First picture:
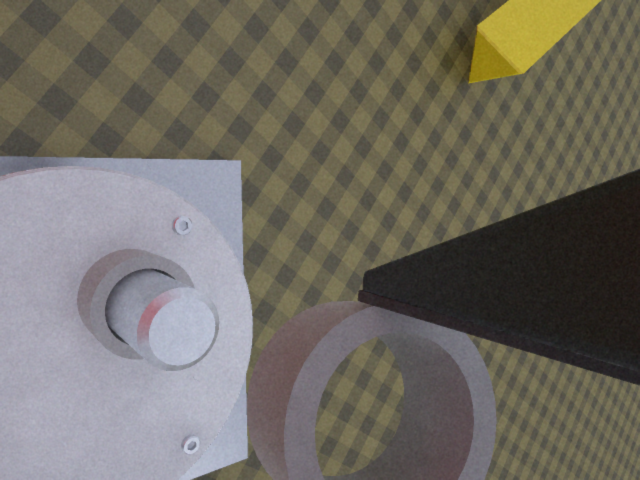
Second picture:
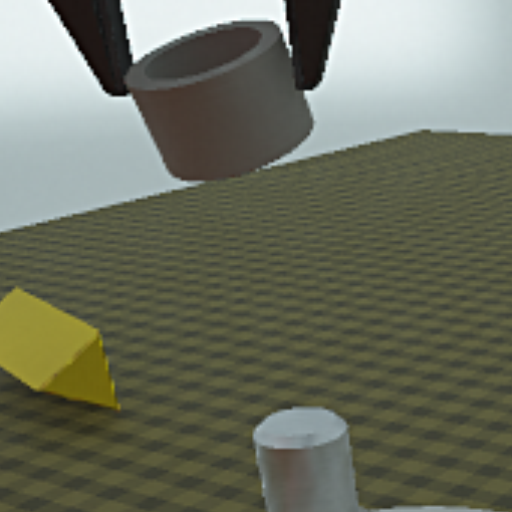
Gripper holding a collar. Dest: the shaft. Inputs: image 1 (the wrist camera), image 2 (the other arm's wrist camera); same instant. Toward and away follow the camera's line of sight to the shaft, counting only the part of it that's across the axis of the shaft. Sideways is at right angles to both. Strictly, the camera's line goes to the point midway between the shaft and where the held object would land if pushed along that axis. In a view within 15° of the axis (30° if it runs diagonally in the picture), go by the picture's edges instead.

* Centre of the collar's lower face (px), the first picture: (341, 399)
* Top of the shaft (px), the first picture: (183, 331)
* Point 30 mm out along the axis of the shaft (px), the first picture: (245, 371)
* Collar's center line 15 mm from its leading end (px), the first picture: (393, 422)
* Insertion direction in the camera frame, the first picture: [-0.60, -0.10, 0.80]
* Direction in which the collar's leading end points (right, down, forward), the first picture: [-0.38, 0.10, 0.92]
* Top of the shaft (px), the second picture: (299, 421)
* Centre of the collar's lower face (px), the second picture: (241, 144)
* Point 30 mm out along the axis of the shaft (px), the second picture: (276, 278)
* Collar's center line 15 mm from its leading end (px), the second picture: (206, 61)
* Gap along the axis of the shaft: 54.0 mm
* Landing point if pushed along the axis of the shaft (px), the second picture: (286, 416)
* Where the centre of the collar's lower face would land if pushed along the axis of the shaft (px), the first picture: (196, 317)
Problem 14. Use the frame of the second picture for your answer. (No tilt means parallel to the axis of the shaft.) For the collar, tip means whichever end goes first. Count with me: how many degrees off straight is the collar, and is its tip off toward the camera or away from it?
12 degrees, away from the camera.
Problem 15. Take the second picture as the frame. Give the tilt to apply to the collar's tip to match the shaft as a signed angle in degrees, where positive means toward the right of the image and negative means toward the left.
-14°
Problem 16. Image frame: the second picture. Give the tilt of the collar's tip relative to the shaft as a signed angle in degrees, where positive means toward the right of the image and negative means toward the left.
+14°
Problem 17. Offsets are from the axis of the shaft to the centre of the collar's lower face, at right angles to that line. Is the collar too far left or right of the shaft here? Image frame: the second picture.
left
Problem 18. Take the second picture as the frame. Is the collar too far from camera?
Yes
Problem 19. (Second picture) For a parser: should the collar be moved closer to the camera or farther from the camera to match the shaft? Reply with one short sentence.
It should be moved closer to the camera.
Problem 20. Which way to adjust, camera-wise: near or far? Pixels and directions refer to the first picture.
Near.
